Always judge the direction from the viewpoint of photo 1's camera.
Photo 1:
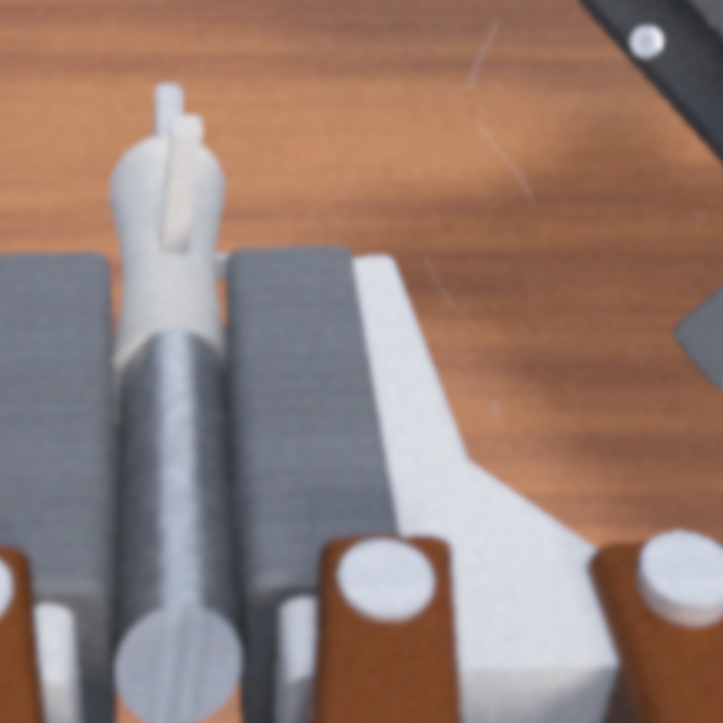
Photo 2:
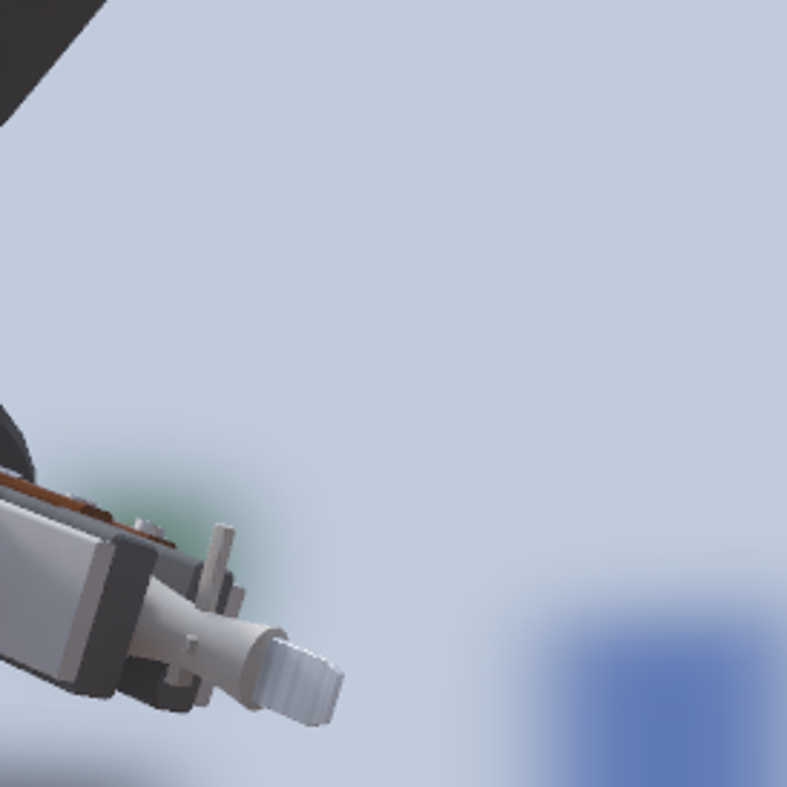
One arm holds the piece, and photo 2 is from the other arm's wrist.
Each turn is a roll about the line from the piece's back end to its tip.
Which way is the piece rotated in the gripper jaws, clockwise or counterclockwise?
clockwise
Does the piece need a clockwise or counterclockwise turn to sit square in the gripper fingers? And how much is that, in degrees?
counterclockwise, 5.6 degrees
